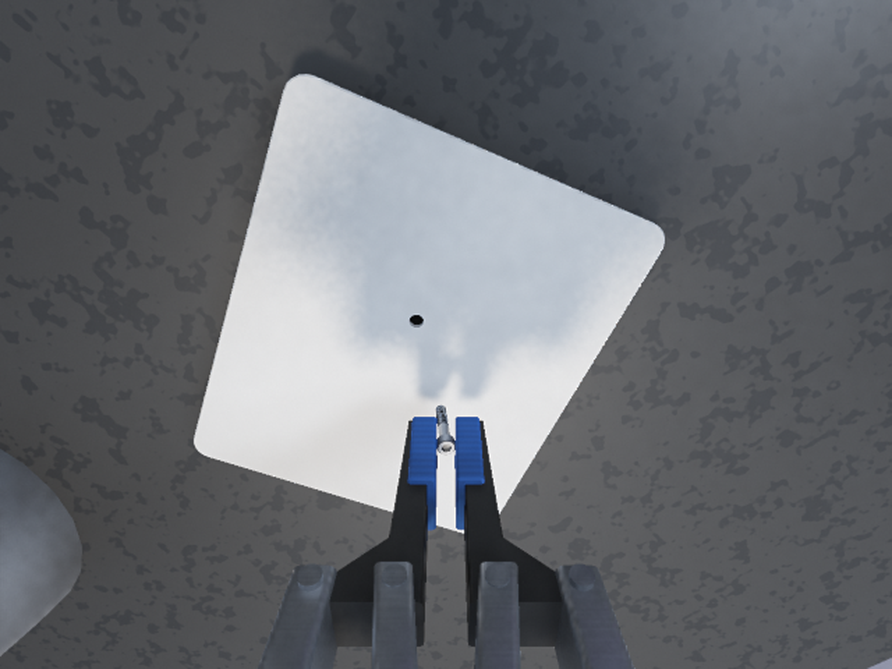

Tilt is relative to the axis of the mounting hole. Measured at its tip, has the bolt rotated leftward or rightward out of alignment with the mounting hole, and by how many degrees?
Leftward, 5°
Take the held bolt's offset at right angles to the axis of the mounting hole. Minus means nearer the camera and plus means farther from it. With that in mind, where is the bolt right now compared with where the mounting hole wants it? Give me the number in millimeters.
+22.9 mm
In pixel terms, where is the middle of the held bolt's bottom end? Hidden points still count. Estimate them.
(440, 409)
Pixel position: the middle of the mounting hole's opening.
(416, 321)
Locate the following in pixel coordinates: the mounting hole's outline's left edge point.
(409, 320)
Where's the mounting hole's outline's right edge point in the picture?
(423, 321)
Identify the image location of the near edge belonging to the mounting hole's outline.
(416, 314)
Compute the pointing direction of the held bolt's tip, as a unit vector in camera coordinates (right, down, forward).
[-0.09, -0.46, 0.88]
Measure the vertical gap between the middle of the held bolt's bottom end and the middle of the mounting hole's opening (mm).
7.2
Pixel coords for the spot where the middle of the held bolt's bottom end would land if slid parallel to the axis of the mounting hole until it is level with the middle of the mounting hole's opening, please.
(440, 394)
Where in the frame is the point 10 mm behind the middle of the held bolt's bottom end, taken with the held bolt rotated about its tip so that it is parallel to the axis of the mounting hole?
(440, 431)
